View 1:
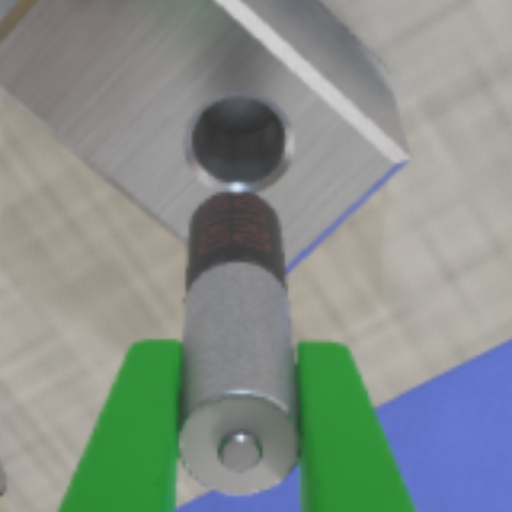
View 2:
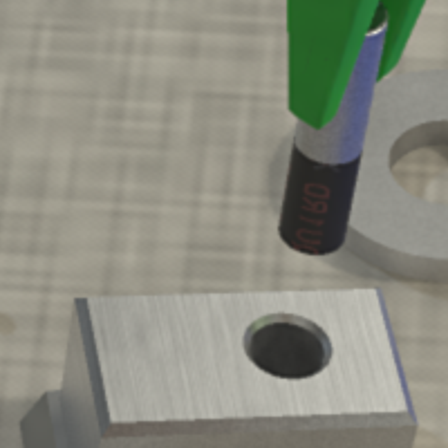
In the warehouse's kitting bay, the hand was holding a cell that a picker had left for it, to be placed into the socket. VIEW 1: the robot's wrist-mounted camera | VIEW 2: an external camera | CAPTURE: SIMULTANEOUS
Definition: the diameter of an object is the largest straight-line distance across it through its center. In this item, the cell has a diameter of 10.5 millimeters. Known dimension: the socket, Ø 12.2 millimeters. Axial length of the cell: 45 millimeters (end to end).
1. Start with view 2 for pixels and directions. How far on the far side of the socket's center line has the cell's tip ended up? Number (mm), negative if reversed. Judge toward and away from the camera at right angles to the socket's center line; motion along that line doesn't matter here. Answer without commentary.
-0.3

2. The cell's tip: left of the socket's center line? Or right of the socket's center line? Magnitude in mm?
0.1 mm left

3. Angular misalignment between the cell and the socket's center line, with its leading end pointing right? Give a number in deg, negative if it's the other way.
1

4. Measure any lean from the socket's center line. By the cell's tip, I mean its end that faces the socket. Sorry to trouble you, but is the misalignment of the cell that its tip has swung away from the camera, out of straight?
No

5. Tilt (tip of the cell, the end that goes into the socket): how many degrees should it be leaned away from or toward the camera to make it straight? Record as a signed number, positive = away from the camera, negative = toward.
2°
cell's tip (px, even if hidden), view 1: (234, 232)
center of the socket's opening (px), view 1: (238, 144)
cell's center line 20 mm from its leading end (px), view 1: (236, 313)
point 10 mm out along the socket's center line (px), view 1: (238, 175)
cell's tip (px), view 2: (311, 233)
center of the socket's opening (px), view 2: (287, 345)
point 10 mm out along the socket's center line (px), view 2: (297, 302)
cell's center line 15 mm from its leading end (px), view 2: (325, 160)
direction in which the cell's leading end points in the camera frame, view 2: [-0.11, 0.67, 0.73]
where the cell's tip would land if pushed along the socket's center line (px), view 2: (286, 347)
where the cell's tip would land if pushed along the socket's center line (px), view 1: (236, 144)
